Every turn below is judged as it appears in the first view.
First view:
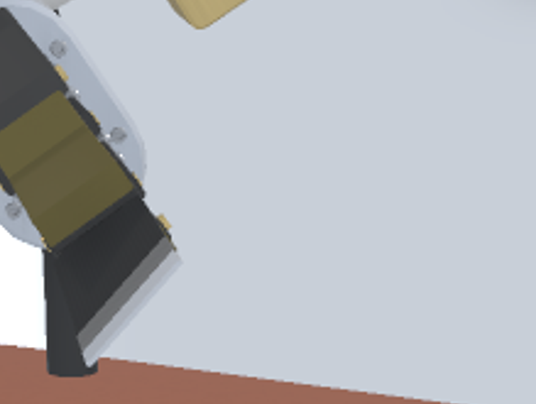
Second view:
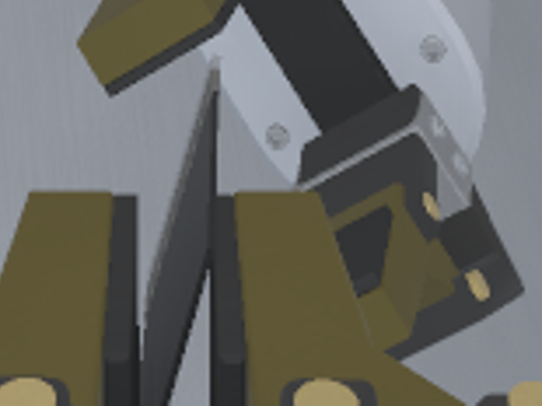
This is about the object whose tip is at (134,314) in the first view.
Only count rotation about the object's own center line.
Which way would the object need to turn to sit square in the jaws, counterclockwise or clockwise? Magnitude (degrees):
Clockwise, 17°
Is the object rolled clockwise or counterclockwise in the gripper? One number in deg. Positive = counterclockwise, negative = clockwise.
17
